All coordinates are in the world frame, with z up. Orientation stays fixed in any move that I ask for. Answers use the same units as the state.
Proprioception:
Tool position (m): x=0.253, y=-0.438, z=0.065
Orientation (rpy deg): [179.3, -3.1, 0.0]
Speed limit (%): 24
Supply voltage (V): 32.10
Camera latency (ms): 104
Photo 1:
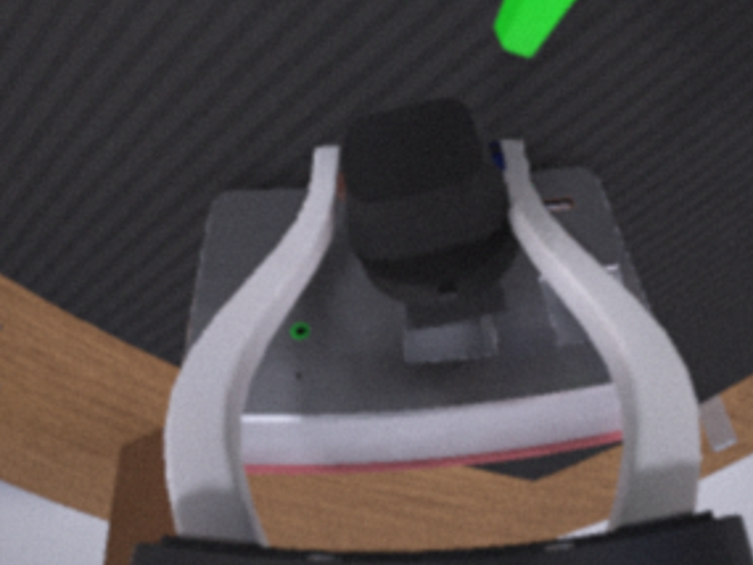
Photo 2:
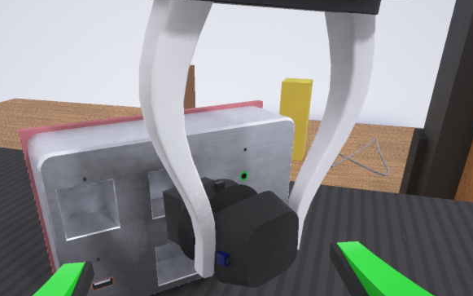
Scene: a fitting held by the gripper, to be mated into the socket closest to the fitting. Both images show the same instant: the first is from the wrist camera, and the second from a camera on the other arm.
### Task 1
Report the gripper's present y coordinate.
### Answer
-0.438 m
